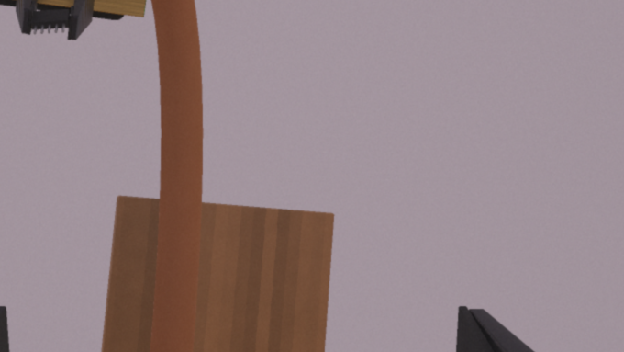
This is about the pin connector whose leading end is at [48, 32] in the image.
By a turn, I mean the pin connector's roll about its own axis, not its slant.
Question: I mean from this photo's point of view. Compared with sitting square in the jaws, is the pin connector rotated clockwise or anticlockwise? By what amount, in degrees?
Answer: anticlockwise, 12.9°

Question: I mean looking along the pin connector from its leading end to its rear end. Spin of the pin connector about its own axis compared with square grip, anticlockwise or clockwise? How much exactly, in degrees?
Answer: anticlockwise, 12.9°
